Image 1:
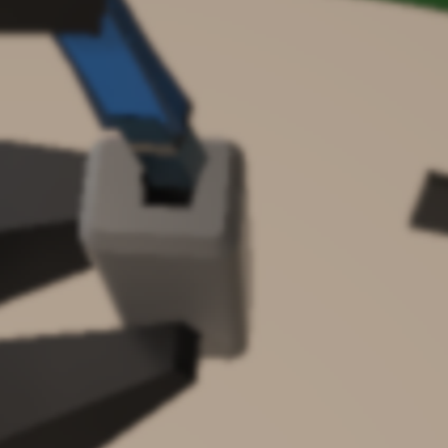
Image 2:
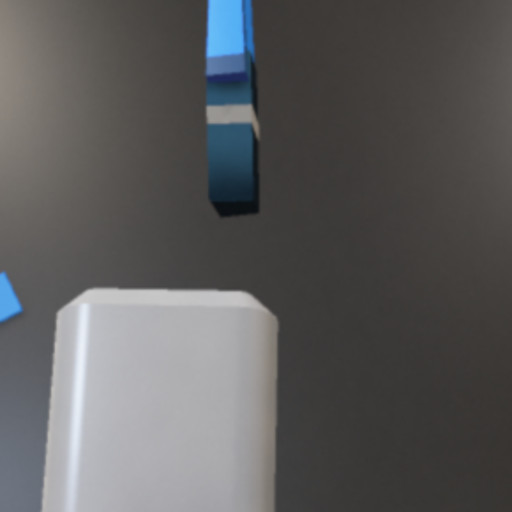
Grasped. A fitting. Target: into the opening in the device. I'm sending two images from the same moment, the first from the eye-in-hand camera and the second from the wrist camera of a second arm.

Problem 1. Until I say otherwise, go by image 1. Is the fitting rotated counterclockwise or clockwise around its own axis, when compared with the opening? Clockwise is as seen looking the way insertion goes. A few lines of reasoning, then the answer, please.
Across its tip, its midline runs from [152, 170] to [205, 174]
Matched to the opening, that would run from [152, 173] to [205, 171]
So it's rolled about 8° clockwise
So: clockwise

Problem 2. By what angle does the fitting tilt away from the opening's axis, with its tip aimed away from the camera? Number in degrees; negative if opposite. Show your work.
Tip at [178, 172]
20 mm back along its center line: [120, 71]
If it were straight, that would be at [157, 77]
The difference has a component of 15.1 px away from the camera
At about 7.91 px/mm, that's 15.1 / 7.91 = 1.9 mm
Its back end leans asin(1.9 / 20) = 5° that way, so its tip points towards the camera
So: -5

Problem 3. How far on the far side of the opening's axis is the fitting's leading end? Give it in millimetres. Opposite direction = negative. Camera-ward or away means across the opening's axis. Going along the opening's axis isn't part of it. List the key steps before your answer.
Image 1: tip at [178, 172], opening at [168, 190]
Image 2: tip at [235, 208], opening at [180, 327]
Let g be the gap along the axis, d the offset away from image 1's camera, and s the offset to the right in image 1
s ≈ 1.7 mm
In image 1 it looks 1.8 mm out along the axis: 0.48 g + 0.88 d - 0.01 s = 1.8
In image 2 it looks 12.0 mm out along the axis: 0.95 g + 0.06 d - 0.31 s = 12.0
Solving: g = 13.5 mm, d = -5.3 mm
So: -5.3

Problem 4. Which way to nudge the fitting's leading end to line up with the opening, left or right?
left

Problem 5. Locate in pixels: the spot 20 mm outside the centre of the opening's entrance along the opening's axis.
[148, 109]

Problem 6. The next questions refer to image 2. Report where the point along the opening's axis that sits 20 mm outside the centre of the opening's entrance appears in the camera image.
[189, 133]

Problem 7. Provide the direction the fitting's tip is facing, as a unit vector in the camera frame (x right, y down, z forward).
[0.02, 1.00, -0.05]

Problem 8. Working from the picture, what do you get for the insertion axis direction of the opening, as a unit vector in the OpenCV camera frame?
[-0.04, 0.97, -0.24]

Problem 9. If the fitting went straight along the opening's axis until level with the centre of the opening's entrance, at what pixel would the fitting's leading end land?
[231, 338]

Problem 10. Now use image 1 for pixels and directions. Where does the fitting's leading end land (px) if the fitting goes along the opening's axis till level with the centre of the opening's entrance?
[189, 222]

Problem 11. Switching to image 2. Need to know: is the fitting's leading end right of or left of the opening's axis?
right

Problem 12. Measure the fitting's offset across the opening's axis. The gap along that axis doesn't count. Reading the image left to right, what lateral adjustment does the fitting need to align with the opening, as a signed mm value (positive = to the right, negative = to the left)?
-4.8 mm
